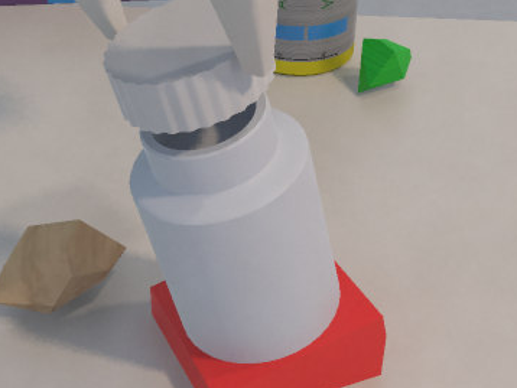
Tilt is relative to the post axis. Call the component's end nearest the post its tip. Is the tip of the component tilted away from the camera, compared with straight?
No
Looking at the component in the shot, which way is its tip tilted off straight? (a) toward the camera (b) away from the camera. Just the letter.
a
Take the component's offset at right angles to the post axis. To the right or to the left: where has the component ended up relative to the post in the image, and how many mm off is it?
To the right, 1 mm
